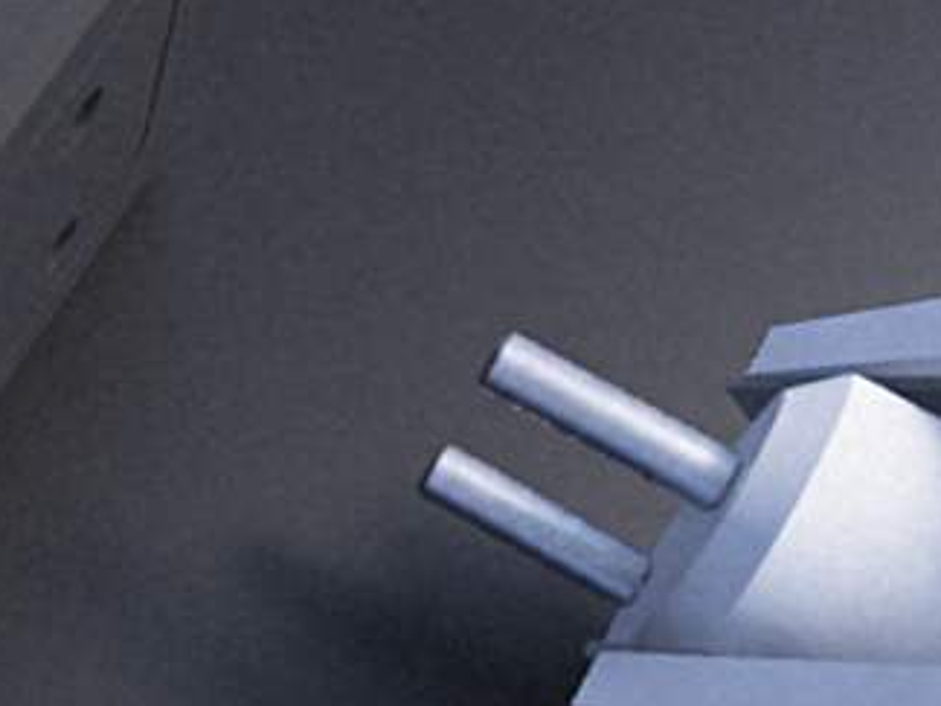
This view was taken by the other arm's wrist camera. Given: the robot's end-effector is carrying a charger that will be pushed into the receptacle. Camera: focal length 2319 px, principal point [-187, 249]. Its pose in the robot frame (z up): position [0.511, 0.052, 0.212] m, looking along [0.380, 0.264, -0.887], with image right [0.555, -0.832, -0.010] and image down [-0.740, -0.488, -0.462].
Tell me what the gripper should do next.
Move the charger 2.5 mm nearer to the camera. Then slide it straight in.
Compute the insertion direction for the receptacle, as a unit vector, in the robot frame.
[0.00, 1.00, 0.00]
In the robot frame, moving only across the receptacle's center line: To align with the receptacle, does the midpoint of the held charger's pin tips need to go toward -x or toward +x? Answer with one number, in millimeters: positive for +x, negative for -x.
-0.7
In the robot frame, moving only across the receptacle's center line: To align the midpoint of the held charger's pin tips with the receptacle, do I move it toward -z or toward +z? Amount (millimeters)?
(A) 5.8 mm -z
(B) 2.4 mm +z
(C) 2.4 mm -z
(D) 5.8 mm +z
B
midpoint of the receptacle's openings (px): [69, 189]
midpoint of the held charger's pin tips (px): [457, 414]
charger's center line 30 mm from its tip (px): [865, 640]
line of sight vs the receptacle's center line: 79°
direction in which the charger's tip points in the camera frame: [-0.83, -0.48, 0.27]
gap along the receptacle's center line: 31.5 mm
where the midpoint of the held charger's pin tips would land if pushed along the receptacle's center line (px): [71, 197]
